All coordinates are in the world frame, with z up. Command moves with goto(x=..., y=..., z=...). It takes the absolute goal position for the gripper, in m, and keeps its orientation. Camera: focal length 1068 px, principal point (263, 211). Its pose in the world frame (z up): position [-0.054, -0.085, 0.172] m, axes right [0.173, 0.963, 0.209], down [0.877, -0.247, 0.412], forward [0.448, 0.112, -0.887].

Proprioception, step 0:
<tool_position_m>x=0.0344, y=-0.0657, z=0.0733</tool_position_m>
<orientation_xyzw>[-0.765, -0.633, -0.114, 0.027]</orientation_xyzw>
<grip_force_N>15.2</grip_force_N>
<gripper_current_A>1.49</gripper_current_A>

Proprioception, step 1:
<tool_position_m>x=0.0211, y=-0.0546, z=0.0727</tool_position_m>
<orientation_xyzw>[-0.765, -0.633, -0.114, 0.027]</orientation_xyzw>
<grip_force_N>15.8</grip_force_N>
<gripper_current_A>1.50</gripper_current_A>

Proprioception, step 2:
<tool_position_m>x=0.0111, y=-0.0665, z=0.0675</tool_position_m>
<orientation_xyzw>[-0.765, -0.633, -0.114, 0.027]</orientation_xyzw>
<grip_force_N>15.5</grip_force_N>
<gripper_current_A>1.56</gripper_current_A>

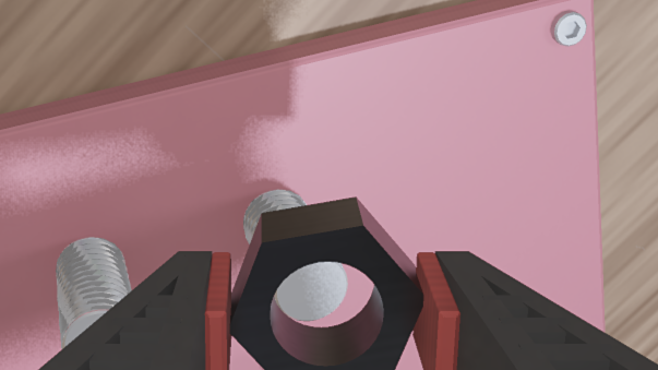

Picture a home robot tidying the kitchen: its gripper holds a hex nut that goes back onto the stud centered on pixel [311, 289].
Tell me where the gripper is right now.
x=0.0111, y=-0.0665, z=0.0675

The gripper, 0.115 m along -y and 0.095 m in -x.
goto(x=-0.0839, y=-0.1815, z=0.0675)

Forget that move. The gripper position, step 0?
x=0.0344, y=-0.0657, z=0.0733

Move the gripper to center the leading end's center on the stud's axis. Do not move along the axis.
goto(x=0.0301, y=-0.0631, z=0.0675)
